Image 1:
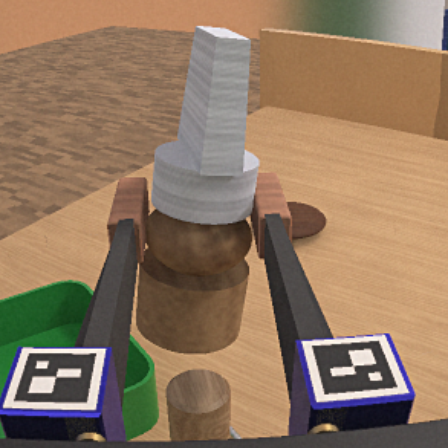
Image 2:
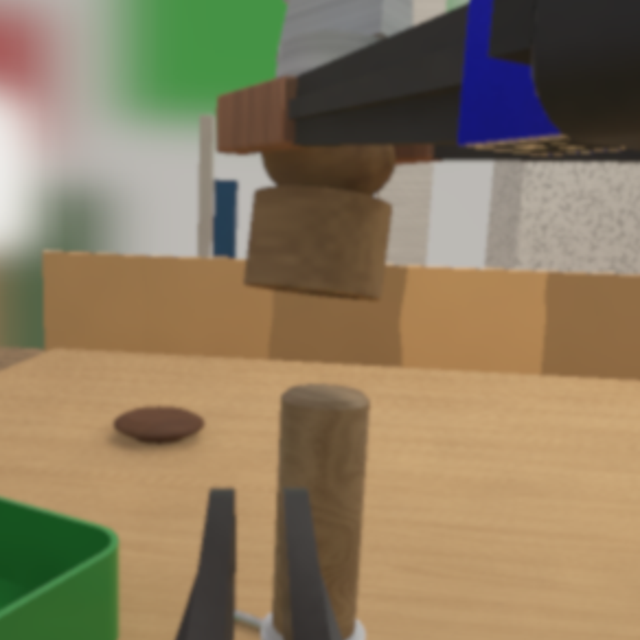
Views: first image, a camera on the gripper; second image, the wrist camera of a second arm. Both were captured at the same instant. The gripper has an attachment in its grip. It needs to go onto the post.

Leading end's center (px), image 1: (187, 323)
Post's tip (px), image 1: (197, 387)
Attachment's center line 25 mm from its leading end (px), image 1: (195, 254)
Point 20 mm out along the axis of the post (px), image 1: (195, 341)
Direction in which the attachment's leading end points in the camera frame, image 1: [-0.10, 0.93, 0.35]
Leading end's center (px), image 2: (311, 292)
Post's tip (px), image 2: (325, 392)
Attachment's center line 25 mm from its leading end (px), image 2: (324, 188)
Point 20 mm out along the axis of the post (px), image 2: (329, 310)
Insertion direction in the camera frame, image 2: [-0.03, 0.98, 0.19]
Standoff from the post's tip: 2.37 cm
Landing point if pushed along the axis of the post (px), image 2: (306, 389)
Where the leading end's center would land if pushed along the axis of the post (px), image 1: (190, 378)

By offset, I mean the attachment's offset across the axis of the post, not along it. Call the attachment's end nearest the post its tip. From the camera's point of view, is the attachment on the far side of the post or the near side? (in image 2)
The far side

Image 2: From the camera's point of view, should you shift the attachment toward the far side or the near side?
The near side

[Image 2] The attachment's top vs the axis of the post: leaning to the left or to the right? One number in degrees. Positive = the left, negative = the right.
-4

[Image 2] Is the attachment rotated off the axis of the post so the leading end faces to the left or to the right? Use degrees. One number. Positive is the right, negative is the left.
-4

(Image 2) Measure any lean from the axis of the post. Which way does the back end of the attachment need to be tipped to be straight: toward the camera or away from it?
The back end needs to be tipped toward the camera.

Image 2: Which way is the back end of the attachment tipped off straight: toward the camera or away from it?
The back end is tipped away from the camera.

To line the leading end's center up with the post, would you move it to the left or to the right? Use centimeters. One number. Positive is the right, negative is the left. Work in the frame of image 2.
+0.46

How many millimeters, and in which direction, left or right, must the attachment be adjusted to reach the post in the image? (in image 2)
4.6 mm, right
